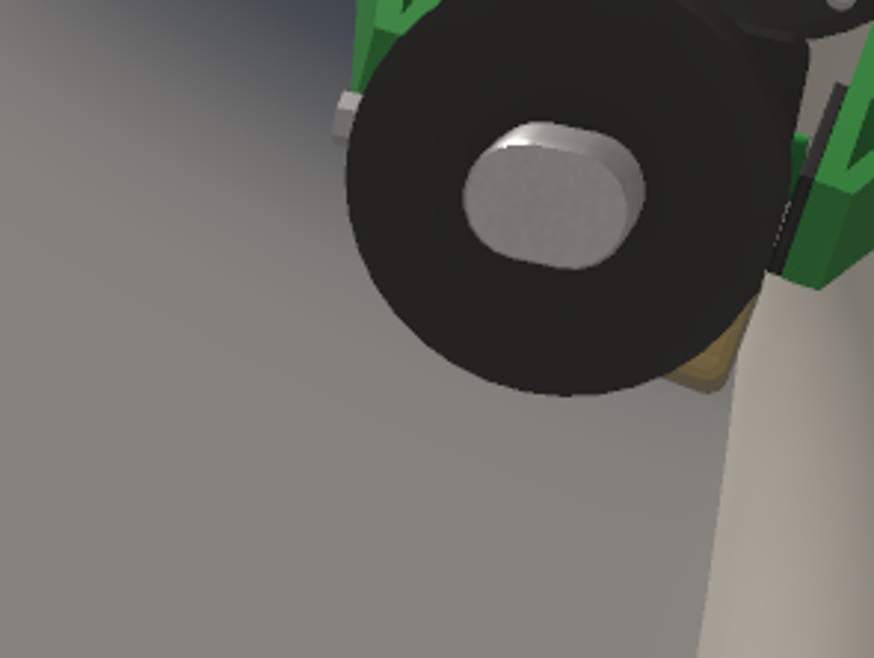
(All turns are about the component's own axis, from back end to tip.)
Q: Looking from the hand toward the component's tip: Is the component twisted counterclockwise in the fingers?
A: no

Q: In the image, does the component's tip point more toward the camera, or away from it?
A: toward
